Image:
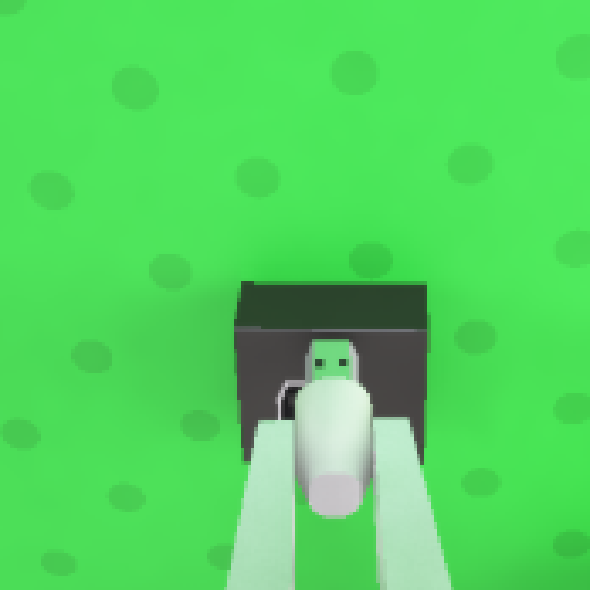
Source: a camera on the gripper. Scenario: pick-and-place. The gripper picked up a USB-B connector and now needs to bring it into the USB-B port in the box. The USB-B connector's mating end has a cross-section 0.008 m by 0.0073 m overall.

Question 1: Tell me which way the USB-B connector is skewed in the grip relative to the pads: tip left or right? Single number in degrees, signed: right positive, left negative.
0
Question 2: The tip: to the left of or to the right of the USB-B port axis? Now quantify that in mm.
right, 3 mm
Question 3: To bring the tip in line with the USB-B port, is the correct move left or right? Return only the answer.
left
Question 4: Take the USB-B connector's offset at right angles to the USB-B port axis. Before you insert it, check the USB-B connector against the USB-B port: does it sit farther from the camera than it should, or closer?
Closer
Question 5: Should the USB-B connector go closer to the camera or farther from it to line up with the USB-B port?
Farther
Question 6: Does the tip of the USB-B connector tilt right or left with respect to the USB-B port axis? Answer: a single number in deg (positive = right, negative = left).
-3
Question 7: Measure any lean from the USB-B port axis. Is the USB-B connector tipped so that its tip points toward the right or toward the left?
Its tip points toward the left.
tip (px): (331, 358)
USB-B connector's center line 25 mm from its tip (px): (334, 472)
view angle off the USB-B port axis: 40 deg
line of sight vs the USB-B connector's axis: 39 deg
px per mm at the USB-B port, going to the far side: 4.8
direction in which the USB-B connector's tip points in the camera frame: [-0.02, -0.56, 0.83]
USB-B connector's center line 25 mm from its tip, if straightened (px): (324, 468)
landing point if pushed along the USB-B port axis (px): (331, 351)
